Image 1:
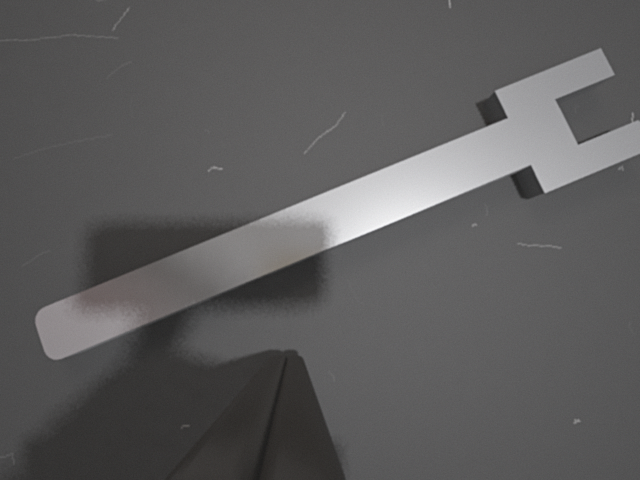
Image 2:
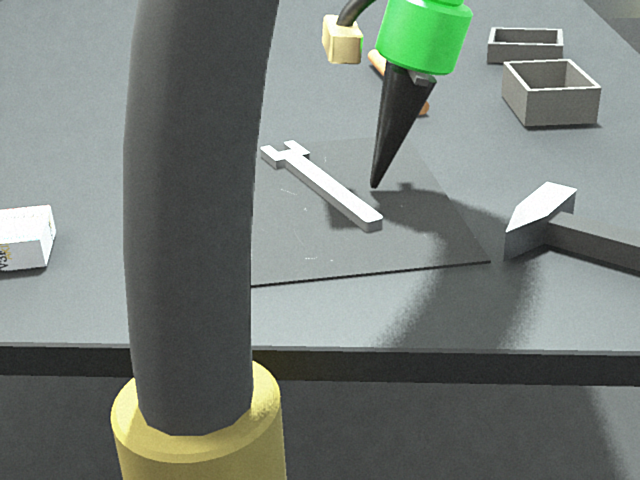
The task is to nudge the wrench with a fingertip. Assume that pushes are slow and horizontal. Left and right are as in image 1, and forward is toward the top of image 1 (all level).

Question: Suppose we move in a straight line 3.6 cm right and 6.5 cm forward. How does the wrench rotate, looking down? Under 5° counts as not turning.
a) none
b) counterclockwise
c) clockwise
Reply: a

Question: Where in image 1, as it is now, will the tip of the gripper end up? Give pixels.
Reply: (403, 151)
